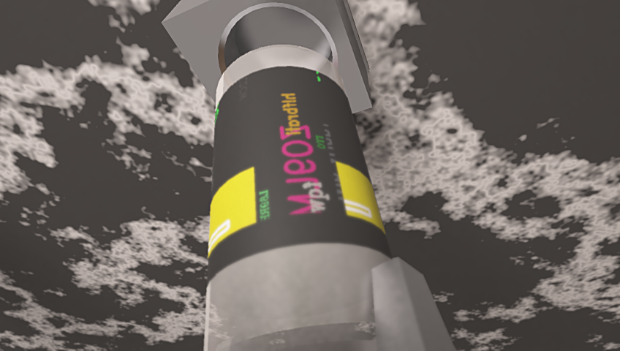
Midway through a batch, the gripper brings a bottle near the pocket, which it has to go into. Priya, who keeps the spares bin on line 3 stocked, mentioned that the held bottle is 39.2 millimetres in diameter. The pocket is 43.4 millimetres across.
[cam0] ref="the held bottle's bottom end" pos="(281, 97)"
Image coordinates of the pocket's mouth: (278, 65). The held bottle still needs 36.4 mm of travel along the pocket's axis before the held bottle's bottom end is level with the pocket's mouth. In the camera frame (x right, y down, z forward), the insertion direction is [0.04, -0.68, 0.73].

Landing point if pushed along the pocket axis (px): (290, 47)
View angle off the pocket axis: 27°
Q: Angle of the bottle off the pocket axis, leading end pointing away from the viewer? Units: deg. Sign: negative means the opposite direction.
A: -7
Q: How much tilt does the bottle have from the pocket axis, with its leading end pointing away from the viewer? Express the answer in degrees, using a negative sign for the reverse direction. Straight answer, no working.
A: -7
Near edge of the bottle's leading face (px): (293, 47)
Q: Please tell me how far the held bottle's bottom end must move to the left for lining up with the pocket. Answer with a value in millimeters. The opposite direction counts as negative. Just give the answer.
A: 3
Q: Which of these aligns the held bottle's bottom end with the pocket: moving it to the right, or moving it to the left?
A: Left
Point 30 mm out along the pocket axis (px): (269, 106)
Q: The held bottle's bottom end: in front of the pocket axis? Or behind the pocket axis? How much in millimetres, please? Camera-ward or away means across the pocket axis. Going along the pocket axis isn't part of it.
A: 9 mm in front
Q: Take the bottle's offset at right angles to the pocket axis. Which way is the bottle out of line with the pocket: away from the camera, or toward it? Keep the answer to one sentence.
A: It is out of line toward the camera.
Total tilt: 13°
